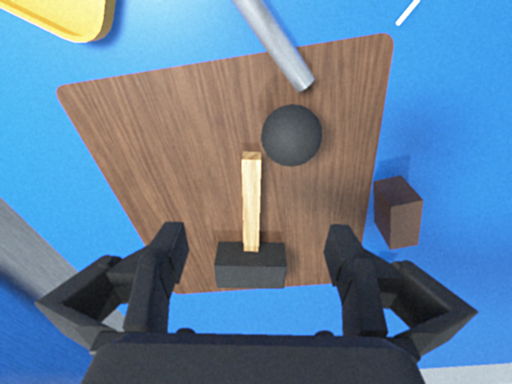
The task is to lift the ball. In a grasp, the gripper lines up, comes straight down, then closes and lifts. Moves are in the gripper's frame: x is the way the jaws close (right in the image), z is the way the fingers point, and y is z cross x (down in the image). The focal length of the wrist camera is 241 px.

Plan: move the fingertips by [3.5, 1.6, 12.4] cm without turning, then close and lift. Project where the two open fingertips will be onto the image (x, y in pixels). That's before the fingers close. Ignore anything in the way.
[260, 151] and [331, 152]

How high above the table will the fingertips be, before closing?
6.9 cm

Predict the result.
The fingers miss it, and close on air.
